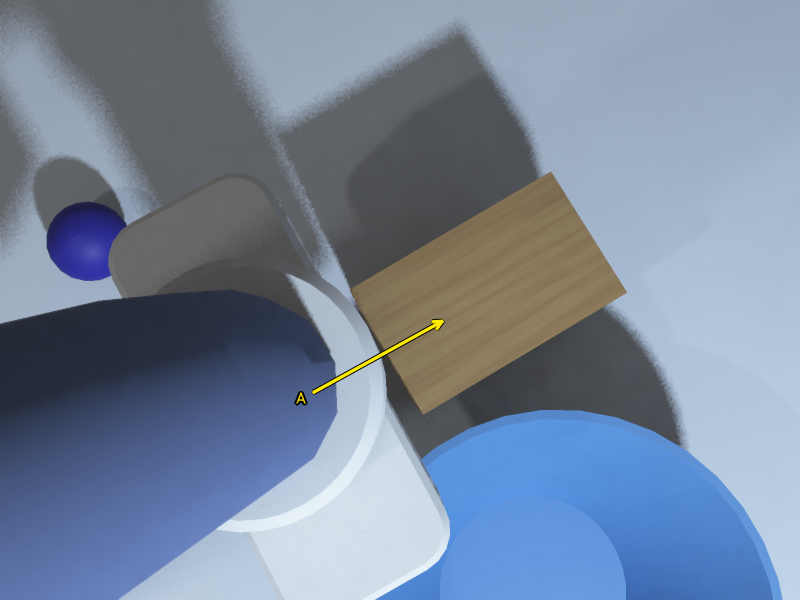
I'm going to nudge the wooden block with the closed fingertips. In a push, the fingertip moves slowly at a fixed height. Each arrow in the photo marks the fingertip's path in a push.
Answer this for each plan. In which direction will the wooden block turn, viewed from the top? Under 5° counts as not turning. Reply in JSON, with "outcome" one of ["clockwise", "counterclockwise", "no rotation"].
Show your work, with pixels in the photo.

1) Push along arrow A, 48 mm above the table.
Center of mass: (477, 303)
Path: (313, 392) to (442, 321)
The line of the push goes through the center of mass.
That leaves almost no lever to turn it.
Answer: {"outcome": "no rotation"}
